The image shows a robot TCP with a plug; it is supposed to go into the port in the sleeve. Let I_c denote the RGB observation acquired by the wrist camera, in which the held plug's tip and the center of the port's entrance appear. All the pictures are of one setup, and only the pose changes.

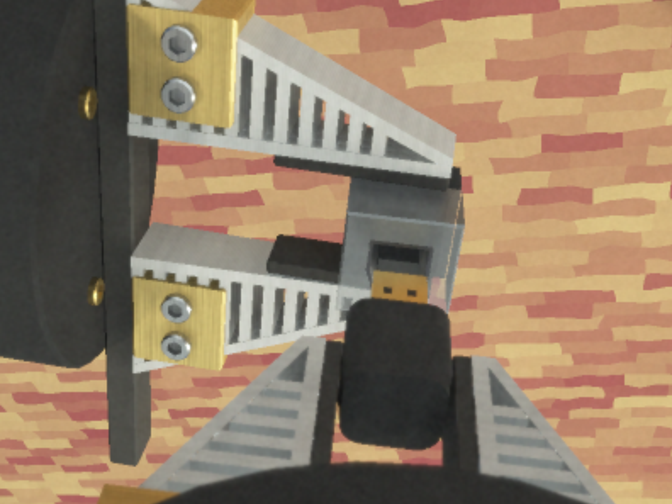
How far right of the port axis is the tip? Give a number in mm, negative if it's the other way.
0.0

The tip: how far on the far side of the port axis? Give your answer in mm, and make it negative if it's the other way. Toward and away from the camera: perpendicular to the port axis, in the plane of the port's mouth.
0.0

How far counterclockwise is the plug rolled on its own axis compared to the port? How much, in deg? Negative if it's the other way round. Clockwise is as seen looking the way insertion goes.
0

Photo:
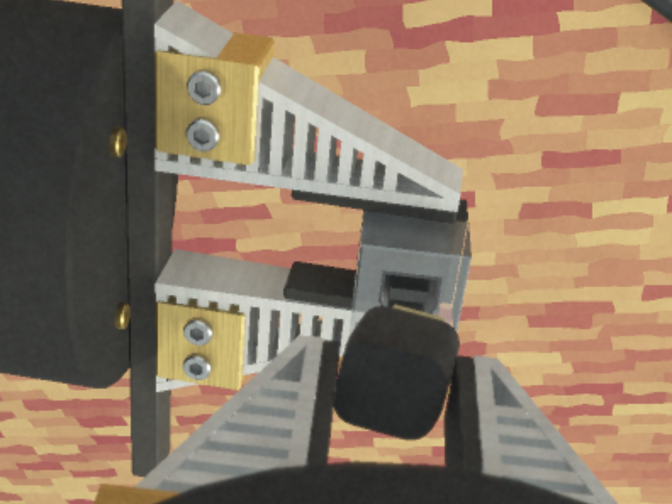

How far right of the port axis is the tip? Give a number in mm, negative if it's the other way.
0.9

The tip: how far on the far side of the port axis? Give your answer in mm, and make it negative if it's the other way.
-2.7

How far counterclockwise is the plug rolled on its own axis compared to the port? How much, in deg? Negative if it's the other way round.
-5

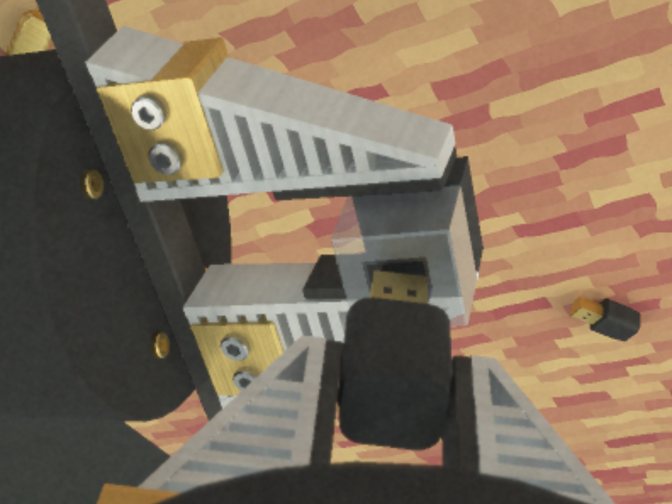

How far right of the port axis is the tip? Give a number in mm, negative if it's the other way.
0.0

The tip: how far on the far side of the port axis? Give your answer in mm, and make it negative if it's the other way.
0.1

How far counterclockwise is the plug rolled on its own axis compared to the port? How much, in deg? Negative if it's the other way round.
-18

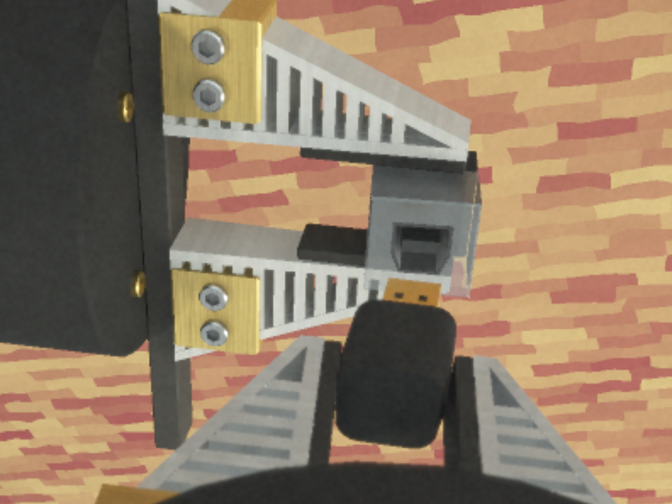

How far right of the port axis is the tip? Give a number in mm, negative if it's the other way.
-1.2

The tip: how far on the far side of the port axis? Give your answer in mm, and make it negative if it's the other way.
-1.2

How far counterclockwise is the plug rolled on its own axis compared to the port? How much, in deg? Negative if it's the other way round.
0
